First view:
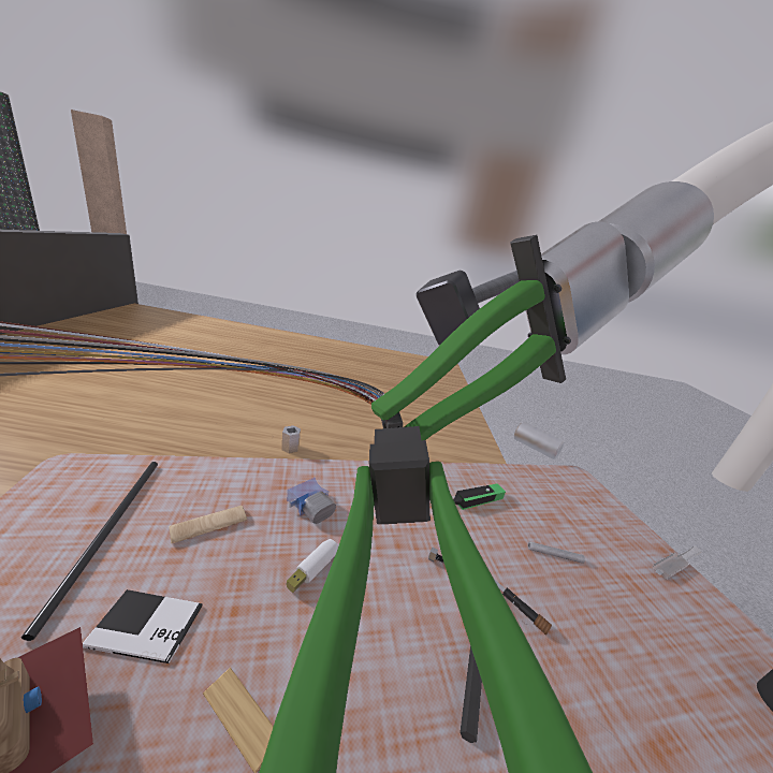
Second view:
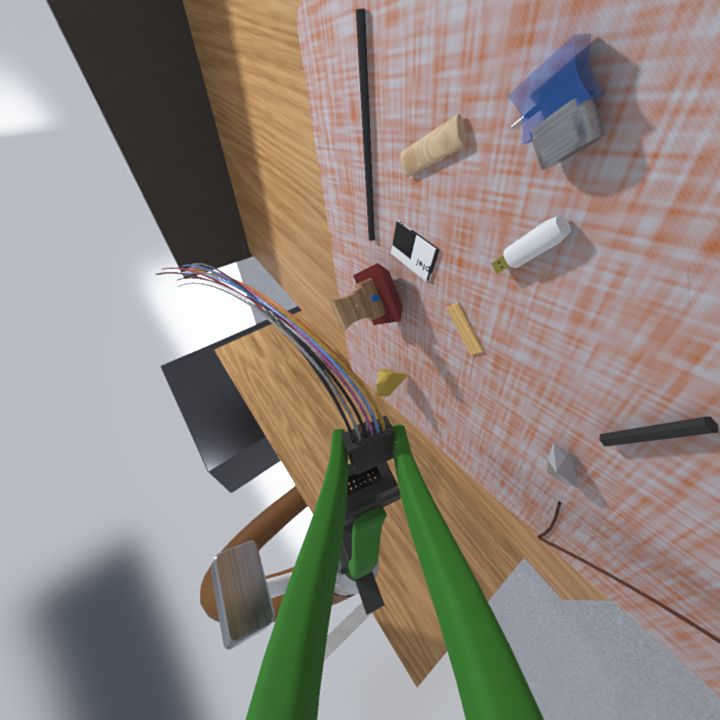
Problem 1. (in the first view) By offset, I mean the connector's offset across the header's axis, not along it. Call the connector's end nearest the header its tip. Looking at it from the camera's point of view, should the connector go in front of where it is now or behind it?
front

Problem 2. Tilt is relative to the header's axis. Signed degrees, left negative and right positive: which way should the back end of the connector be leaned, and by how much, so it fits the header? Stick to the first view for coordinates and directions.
+7°

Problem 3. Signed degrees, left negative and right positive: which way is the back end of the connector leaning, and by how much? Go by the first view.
-7°

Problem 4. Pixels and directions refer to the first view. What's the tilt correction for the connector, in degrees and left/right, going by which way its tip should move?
7° left
